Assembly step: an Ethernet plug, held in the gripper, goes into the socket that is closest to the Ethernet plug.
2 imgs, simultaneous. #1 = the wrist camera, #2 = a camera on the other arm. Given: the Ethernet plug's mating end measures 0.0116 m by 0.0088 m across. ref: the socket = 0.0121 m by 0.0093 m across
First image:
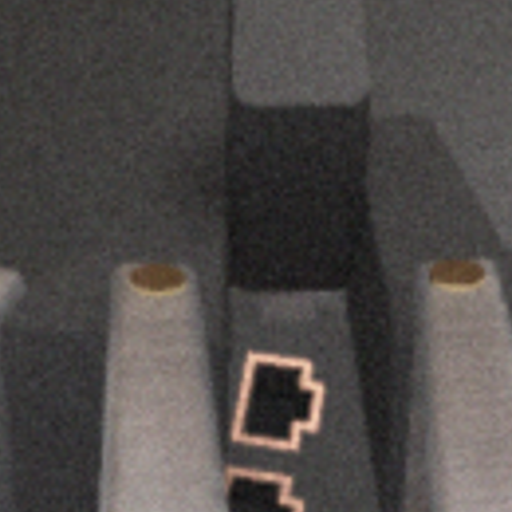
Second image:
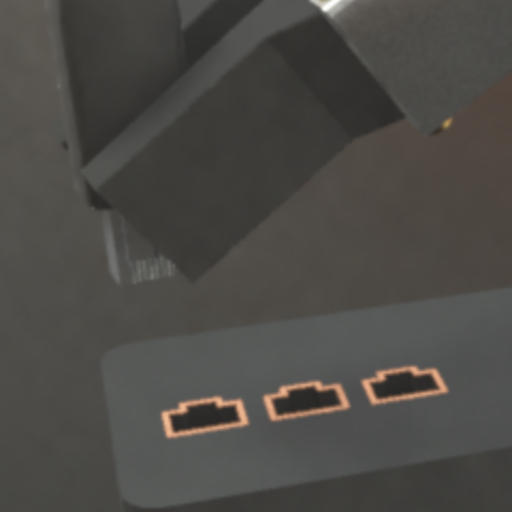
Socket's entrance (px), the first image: (272, 400)
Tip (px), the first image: (286, 280)
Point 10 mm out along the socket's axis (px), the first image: (273, 376)
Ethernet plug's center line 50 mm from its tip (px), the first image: (298, 39)
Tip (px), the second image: (150, 273)
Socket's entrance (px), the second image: (204, 418)
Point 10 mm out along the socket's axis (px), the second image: (198, 369)
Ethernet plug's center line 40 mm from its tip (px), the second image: (116, 38)
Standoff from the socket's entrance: 29.1 mm
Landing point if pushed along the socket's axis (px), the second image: (171, 423)
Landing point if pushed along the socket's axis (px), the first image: (280, 365)
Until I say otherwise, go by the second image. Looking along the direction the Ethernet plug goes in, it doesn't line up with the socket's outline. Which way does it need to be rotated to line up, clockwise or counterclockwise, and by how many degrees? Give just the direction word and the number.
clockwise 10
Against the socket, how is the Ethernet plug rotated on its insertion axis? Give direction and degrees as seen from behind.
Anticlockwise 10°
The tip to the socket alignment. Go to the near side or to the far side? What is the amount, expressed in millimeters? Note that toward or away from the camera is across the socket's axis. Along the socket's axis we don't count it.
0.0 mm
